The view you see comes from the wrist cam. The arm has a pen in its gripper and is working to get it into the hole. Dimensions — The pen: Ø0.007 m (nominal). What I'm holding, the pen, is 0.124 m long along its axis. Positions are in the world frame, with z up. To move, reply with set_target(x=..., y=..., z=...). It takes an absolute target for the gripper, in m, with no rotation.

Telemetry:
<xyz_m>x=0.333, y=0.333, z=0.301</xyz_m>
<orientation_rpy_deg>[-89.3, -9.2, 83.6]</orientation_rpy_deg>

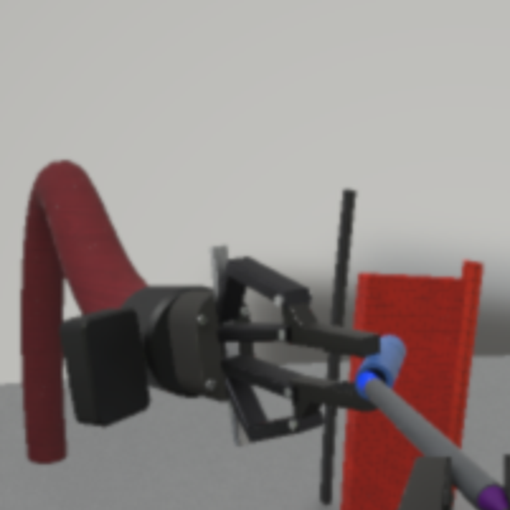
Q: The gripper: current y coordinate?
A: 0.333 m
